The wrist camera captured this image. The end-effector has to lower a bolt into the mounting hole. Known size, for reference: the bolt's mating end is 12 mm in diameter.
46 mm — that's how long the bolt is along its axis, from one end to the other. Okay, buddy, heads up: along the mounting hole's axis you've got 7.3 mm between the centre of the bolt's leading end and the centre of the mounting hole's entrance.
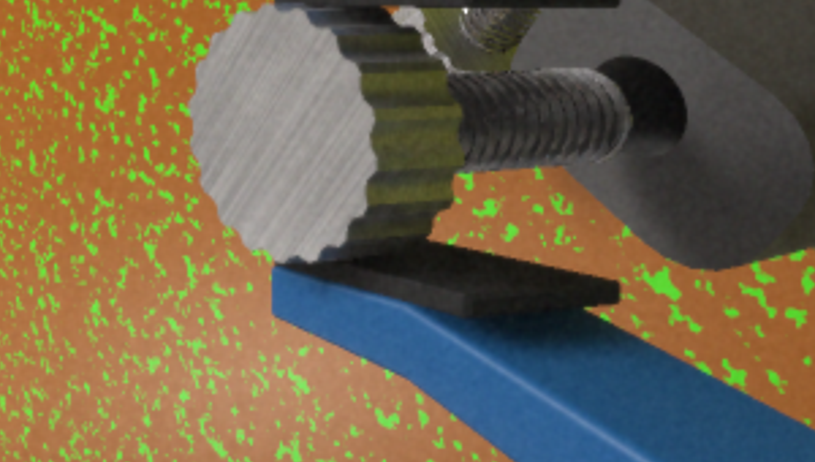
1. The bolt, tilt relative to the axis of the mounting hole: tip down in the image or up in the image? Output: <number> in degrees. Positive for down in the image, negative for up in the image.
6.3
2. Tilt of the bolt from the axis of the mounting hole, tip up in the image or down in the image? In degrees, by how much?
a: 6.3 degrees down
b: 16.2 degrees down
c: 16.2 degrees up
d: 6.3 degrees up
a
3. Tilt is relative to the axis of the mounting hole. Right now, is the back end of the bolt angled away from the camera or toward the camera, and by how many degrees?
Toward the camera, 2.5 degrees
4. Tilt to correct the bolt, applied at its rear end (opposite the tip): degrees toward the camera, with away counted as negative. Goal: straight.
-2.5°
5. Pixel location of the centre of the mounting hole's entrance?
[634, 106]
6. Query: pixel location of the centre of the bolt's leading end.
[586, 115]
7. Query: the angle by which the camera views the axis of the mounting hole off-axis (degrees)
39.3 degrees
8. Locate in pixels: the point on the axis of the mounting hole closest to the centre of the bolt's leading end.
[588, 116]
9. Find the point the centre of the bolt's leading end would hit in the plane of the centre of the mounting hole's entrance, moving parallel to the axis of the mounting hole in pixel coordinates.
[631, 106]
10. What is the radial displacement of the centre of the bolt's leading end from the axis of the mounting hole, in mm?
0.3 mm
